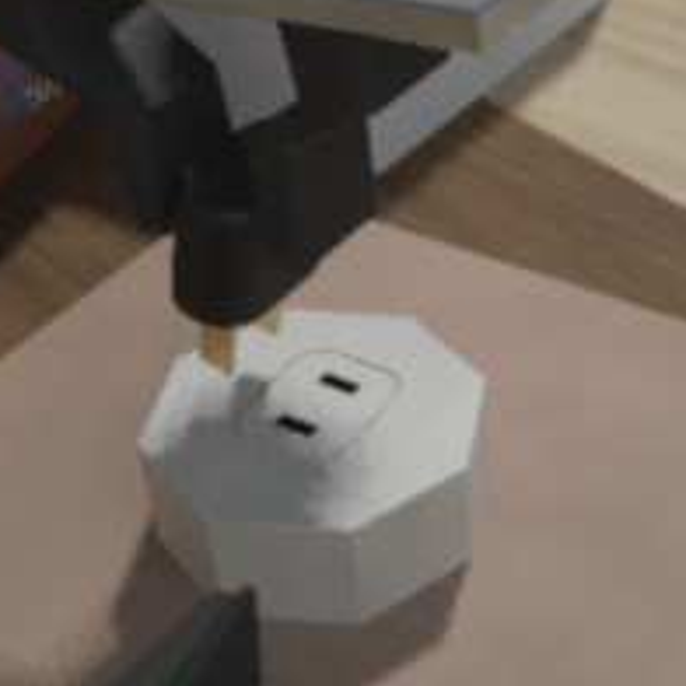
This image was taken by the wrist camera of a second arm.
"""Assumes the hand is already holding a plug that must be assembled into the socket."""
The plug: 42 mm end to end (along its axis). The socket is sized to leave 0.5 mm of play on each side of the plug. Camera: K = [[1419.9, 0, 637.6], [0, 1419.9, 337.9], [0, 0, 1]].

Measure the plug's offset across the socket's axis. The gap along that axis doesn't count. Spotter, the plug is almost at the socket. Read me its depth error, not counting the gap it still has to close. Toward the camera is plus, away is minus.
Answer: -10.3 mm
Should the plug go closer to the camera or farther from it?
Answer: Closer
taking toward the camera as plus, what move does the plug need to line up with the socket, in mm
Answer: +10.3 mm
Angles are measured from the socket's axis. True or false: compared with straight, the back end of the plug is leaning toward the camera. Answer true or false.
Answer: true
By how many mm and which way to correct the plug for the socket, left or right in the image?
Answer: 11.8 mm right
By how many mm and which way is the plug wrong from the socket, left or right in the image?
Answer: 11.8 mm left
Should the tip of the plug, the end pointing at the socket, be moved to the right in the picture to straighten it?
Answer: Yes
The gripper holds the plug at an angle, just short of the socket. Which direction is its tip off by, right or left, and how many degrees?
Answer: Left, 10 degrees
